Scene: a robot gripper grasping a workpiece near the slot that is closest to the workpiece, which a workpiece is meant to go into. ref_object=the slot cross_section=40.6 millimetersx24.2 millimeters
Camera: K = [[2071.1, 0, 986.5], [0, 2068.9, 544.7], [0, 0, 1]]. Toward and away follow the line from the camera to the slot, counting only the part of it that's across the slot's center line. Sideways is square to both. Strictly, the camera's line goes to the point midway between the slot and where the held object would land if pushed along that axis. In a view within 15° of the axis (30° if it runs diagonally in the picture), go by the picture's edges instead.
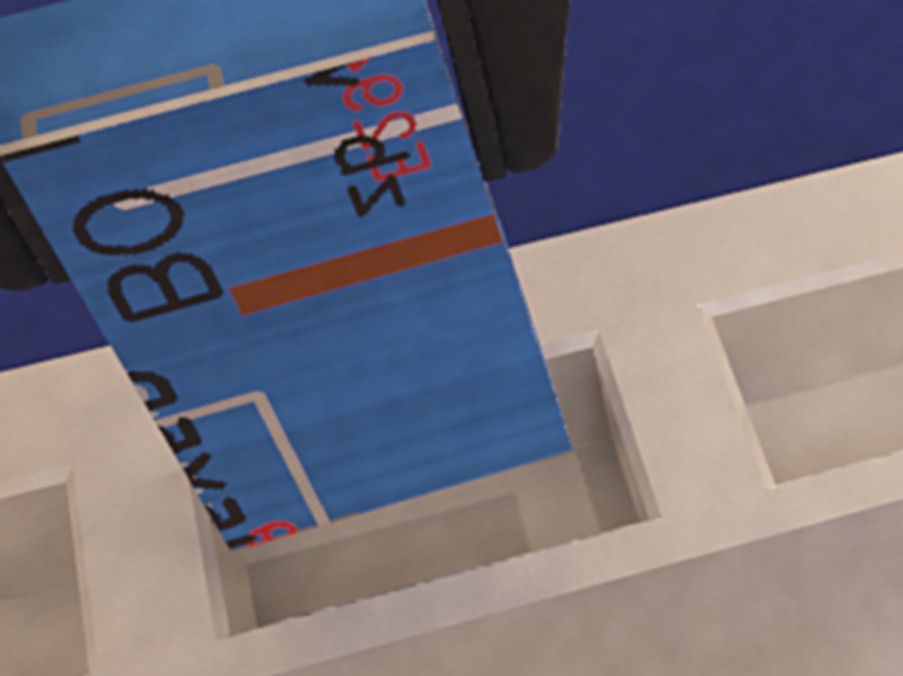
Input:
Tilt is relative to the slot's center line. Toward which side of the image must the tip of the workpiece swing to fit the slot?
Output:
Left
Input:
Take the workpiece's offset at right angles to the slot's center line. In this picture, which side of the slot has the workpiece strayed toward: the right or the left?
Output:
It has strayed toward the left.
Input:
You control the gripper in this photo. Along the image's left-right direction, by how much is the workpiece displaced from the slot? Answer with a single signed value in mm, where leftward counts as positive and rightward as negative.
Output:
+1.4 mm
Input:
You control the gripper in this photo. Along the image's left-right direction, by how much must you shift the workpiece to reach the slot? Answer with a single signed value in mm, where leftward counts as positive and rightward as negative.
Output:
-1.4 mm
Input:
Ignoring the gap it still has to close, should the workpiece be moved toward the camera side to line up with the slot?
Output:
Yes
